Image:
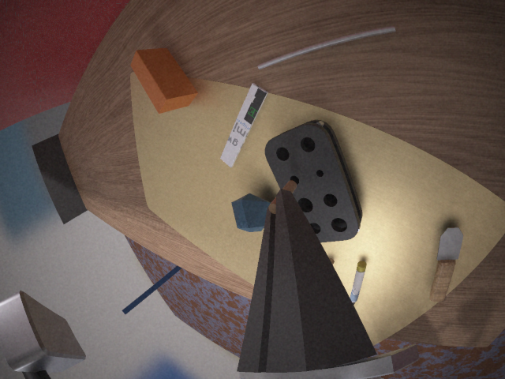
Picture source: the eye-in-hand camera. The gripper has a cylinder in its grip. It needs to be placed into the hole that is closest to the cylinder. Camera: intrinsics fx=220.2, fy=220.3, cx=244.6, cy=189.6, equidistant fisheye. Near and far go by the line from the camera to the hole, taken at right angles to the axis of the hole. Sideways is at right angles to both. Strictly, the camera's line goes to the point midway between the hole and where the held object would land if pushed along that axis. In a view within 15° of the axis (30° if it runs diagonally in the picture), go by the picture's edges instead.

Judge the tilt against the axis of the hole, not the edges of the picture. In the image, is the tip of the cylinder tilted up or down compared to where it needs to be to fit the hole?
up
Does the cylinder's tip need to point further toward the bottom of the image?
Yes
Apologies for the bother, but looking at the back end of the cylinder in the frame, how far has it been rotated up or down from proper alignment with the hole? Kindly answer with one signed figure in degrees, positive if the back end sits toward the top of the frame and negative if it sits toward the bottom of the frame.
-4°
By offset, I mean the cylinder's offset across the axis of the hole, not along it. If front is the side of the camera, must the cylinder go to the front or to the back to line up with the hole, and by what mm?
To the back, 1.8 mm.
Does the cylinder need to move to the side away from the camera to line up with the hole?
Yes
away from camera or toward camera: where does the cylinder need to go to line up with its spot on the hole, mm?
away from camera, 1.8 mm
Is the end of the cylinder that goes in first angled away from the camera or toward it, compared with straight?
away
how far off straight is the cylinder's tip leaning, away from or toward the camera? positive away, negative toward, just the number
+3°
